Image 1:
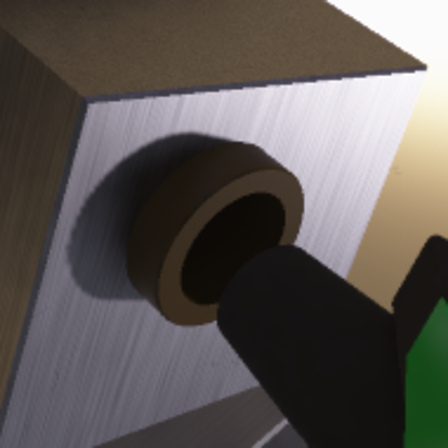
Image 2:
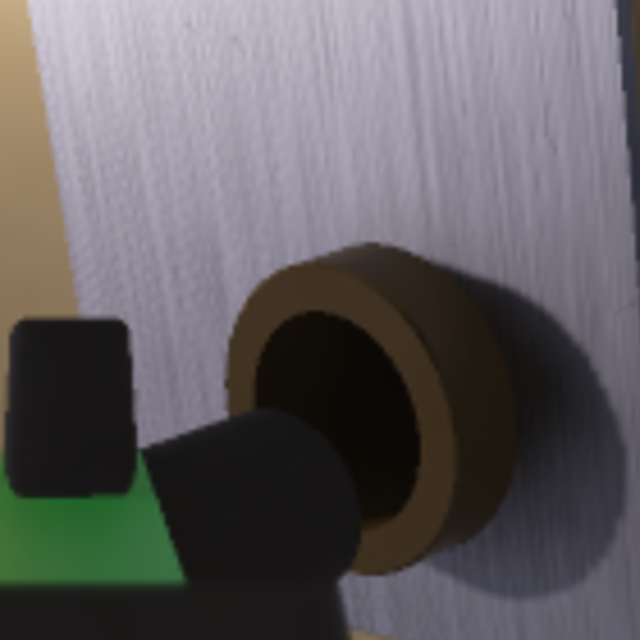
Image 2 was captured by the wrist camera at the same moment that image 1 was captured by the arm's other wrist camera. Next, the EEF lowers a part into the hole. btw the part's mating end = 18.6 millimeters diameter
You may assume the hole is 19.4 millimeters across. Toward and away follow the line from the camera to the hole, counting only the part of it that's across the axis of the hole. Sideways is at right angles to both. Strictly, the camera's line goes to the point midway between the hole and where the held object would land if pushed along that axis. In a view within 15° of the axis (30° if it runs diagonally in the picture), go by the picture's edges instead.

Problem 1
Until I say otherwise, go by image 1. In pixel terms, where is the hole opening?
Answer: (234,249)

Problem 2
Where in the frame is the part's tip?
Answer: (265,294)

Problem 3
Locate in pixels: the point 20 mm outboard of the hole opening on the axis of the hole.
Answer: (328,332)

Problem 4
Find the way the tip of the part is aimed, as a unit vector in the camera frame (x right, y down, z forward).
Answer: [-0.62, -0.46, 0.64]

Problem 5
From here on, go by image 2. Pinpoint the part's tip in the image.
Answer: (283,501)

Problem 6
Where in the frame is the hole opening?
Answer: (334,423)

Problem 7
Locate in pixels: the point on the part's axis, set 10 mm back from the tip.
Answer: (200,545)

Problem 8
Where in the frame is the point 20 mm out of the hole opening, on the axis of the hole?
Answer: (158,492)

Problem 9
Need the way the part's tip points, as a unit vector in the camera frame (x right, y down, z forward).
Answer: [0.70, -0.37, 0.61]

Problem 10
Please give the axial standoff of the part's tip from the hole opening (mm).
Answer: 12.4

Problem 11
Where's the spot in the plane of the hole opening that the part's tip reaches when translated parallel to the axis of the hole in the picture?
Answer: (389,457)

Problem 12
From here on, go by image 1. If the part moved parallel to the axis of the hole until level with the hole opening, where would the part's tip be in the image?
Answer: (208,242)

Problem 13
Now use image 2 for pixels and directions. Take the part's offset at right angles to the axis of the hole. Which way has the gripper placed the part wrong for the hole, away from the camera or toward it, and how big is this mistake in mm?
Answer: Toward the camera, 4.8 mm.

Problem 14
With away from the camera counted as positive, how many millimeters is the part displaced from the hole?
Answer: -4.8 mm

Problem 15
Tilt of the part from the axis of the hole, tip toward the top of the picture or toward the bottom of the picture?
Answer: Up

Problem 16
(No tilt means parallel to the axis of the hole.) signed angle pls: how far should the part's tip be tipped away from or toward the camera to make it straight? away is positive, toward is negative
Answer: -4.8°
